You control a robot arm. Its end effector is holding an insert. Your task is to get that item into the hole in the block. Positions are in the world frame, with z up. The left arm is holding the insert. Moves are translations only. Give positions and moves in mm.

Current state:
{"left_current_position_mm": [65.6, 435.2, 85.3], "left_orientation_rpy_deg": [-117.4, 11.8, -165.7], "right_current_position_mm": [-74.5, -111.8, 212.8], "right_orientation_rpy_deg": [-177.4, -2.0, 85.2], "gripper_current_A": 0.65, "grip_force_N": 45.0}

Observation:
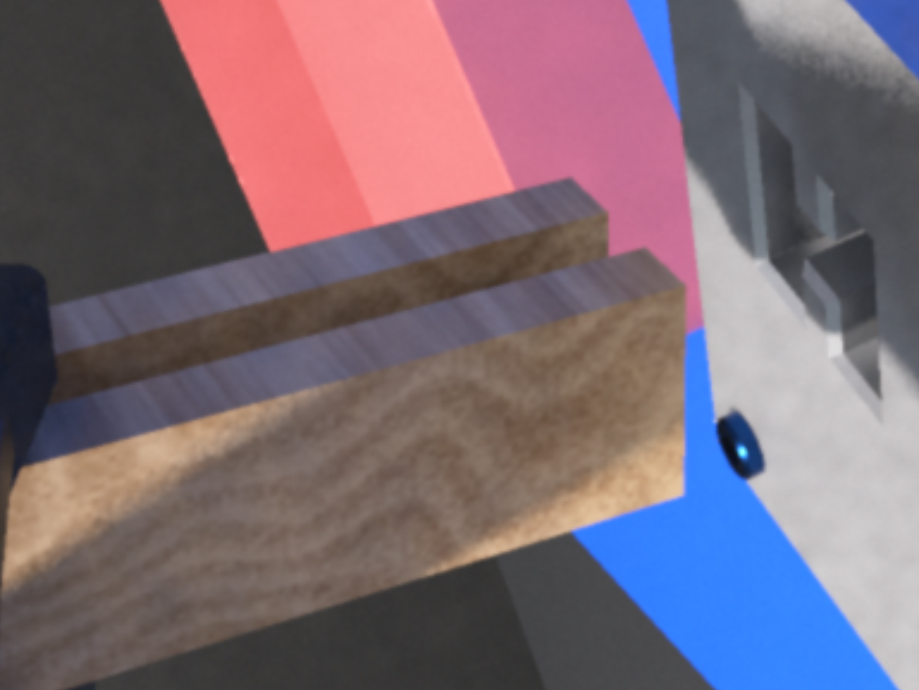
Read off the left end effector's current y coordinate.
435.2 mm
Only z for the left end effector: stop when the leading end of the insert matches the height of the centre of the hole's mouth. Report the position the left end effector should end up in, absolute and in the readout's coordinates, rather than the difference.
[65.6, 435.2, 72.8]
